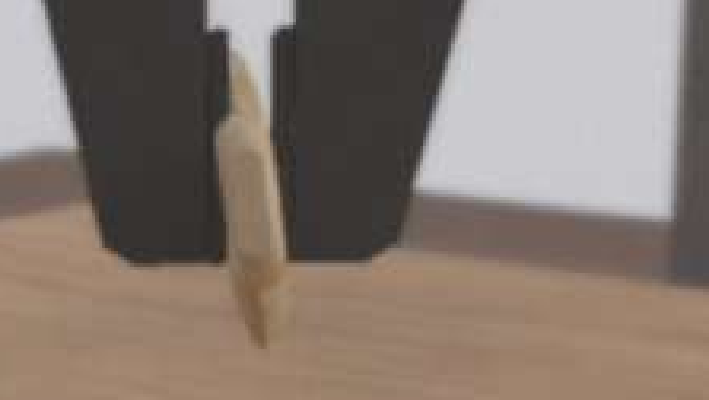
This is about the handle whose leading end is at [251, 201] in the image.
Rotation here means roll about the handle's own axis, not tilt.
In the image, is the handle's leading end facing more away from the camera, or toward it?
toward

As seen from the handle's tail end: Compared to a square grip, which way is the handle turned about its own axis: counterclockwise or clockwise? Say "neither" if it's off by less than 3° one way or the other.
clockwise

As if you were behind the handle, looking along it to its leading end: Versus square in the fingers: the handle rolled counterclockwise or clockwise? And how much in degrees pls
8° clockwise

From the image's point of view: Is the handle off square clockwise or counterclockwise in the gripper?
counterclockwise
